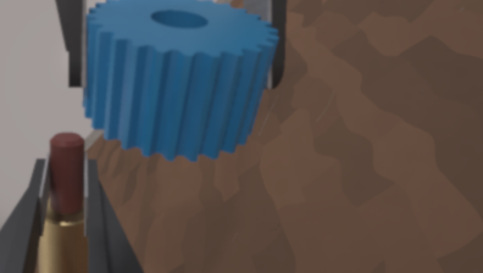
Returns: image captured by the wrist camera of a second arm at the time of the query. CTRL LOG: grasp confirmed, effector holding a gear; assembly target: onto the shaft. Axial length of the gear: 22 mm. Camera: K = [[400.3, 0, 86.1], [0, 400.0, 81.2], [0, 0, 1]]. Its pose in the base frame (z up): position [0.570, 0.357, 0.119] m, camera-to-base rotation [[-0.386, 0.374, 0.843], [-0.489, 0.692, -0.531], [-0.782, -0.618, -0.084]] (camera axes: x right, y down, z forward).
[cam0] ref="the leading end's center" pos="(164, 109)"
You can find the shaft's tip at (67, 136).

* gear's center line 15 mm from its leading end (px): (174, 49)
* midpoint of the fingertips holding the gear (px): (170, 88)
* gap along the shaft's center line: 16.4 mm
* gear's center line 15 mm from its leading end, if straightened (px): (168, 44)
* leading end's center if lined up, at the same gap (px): (67, 83)
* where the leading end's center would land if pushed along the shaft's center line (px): (160, 175)

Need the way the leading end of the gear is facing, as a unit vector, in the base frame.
[0.74, 0.39, -0.55]

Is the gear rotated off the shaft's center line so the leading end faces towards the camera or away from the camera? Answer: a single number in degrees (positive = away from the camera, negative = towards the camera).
15.2

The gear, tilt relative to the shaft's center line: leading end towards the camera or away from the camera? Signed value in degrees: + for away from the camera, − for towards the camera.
15.2

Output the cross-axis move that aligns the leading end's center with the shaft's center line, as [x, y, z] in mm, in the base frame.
[27.9, -5.6, 20.0]

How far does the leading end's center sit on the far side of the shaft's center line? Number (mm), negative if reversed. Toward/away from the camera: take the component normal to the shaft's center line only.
-23.9

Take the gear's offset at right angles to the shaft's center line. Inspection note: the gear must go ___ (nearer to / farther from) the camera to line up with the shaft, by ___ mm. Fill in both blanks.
Farther from, 23.9 mm

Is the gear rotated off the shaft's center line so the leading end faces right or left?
left
